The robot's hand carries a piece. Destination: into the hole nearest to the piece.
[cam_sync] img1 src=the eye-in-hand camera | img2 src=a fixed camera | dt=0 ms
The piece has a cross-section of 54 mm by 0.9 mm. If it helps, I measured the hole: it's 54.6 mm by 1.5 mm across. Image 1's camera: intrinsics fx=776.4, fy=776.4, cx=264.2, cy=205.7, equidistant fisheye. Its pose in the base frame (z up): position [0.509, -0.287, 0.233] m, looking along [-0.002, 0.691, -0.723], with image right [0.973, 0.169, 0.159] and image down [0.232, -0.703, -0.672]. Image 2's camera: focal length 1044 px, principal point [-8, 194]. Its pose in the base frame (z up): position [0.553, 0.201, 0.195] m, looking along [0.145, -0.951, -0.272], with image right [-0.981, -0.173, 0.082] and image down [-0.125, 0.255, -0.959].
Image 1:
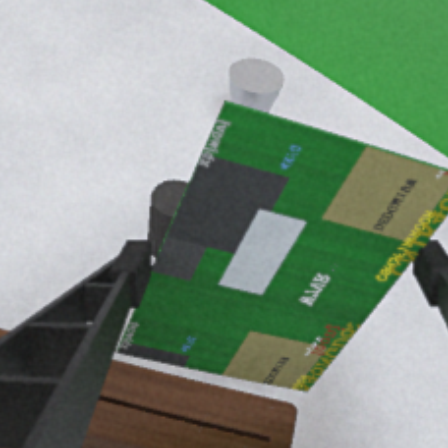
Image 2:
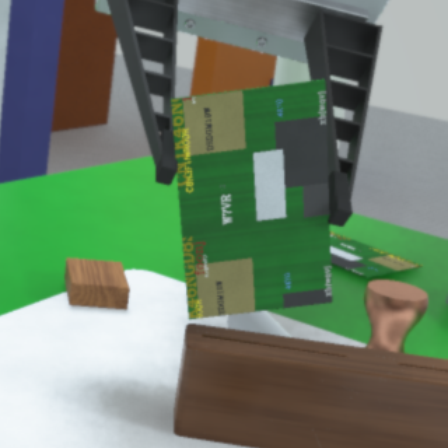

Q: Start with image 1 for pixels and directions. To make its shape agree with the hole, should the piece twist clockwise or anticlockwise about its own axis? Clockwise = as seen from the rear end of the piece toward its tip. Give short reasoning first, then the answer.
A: Across its tip, its midline runs from [121, 353] to [302, 390]
Matched to the hole, that would run from [124, 339] to [302, 403]
So it's rolled about 10° anticlockwise
Final answer: Clockwise
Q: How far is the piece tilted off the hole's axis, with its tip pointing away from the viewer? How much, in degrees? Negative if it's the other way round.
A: -4
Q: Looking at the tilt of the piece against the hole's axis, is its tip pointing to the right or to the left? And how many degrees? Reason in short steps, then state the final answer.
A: Tip at [214, 373]
50 mm back along its center line: [286, 257]
If it were straight, that would be at [239, 257]
The difference has a component of 46.9 px to the right
At about 4.57 px/mm, that's 46.9 / 4.57 = 10.3 mm
Its rear end leans asin(10.3 / 50) = 12° that way, so its tip points to the left
Final answer: 12° left
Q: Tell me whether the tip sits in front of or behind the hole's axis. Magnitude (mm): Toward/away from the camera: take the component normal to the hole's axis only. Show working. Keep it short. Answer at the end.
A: Image 1: tip at [214, 373], hole at [175, 416]
Image 2: tip at [260, 310], hole at [273, 345]
Let g be the gap along the axis, d the offset away from image 1's camera, and s the offset to the right in image 1
s ≈ 8.5 mm
In image 1 it looks 13.0 mm out along the axis: 0.46 g + 0.89 d - 0.04 s = 13.0
In image 2 it looks 11.8 mm out along the axis: 0.93 g - 0.36 d - 0.08 s = 11.8
Solving: g = 16.0 mm, d = 6.7 mm
Final answer: 6.7 mm behind
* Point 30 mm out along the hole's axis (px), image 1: [183, 362]
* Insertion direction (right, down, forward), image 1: [-0.16, 0.67, 0.72]
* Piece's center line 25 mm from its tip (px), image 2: [256, 249]
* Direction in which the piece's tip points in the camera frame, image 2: [0.13, 0.94, 0.31]
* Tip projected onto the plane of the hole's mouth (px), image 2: [253, 350]
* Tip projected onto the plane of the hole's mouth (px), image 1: [208, 401]
